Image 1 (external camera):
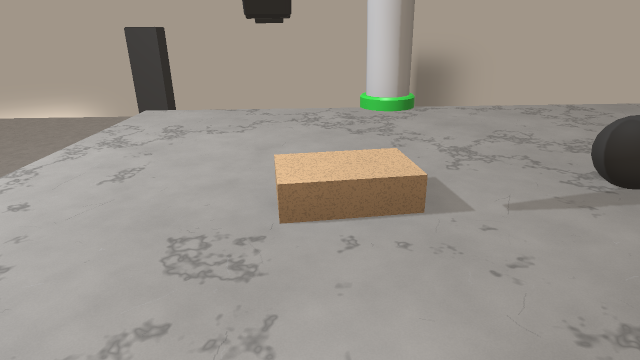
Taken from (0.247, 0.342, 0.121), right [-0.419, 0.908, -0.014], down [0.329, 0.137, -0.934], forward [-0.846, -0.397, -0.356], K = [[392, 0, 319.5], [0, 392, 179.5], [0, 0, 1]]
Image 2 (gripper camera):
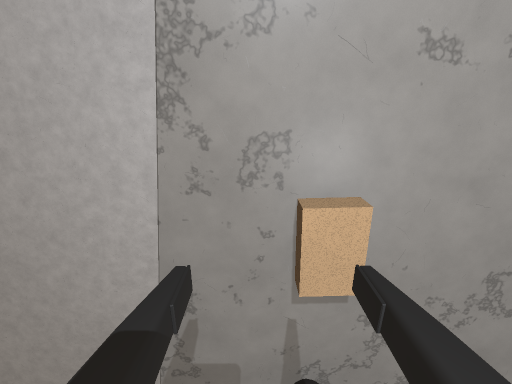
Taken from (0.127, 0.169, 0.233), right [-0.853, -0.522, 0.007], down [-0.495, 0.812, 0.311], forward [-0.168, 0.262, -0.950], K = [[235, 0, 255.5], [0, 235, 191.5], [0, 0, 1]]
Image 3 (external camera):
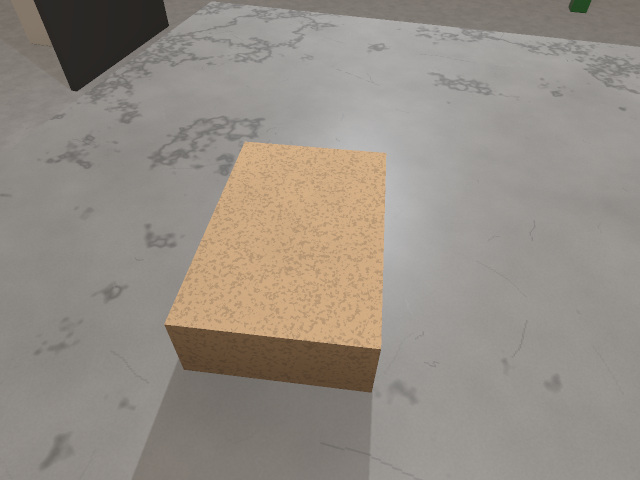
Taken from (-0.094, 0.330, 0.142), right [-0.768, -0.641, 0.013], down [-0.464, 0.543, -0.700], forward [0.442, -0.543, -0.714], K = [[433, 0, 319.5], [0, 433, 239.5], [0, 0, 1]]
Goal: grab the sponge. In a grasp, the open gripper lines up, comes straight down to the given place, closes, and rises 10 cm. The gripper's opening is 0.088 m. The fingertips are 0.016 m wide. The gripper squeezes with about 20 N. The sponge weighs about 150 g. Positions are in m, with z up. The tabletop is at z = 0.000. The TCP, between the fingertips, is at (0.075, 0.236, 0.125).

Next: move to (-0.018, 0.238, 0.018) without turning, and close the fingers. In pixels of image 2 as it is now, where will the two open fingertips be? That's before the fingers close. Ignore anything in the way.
(296, 249) and (380, 249)

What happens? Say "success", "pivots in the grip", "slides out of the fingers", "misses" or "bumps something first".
success

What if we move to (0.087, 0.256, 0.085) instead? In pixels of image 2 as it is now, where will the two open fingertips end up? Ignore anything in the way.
(177, 253) and (299, 253)

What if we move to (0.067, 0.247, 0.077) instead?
(210, 250) and (326, 250)

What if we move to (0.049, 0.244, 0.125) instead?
(225, 306) and (379, 306)
